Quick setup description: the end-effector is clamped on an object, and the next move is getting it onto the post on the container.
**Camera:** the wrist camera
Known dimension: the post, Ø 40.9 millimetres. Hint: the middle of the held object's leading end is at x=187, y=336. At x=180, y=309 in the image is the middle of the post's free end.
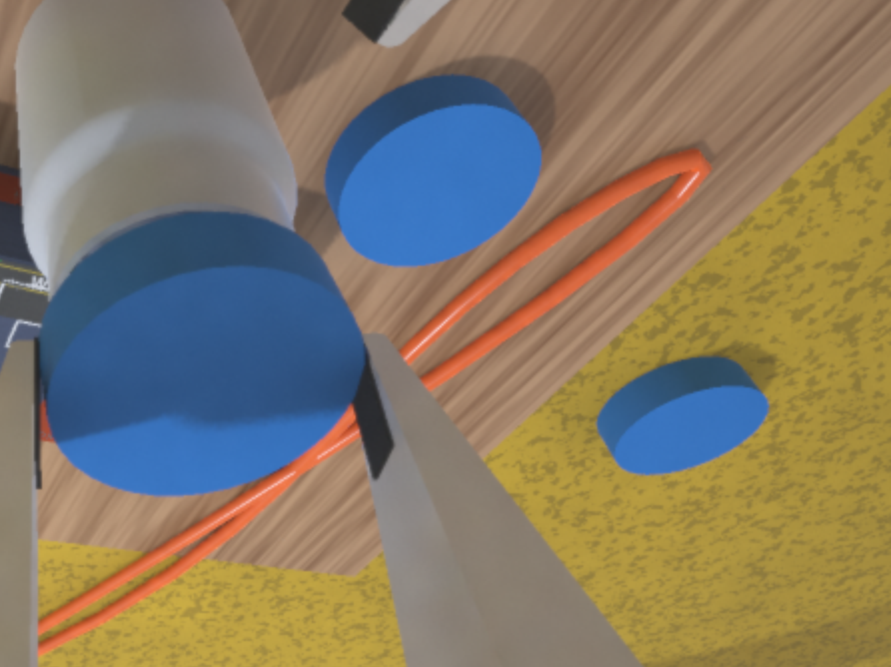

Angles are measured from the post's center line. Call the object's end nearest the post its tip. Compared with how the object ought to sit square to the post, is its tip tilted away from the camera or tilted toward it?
Away from the camera
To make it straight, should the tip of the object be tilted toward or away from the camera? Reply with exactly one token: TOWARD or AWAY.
TOWARD
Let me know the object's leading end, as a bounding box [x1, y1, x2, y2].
[38, 211, 334, 436]
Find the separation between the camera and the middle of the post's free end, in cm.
14.1 cm
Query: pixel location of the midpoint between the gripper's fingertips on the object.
x=194, y=352
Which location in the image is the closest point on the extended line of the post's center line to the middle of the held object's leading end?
x=186, y=337
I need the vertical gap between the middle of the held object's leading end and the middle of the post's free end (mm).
6
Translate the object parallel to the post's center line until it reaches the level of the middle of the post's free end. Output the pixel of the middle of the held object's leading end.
x=181, y=308
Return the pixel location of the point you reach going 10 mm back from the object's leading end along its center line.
x=202, y=382
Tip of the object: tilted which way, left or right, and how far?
4° to the left
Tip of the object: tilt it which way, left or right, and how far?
4° to the right
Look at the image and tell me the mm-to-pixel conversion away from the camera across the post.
4.5
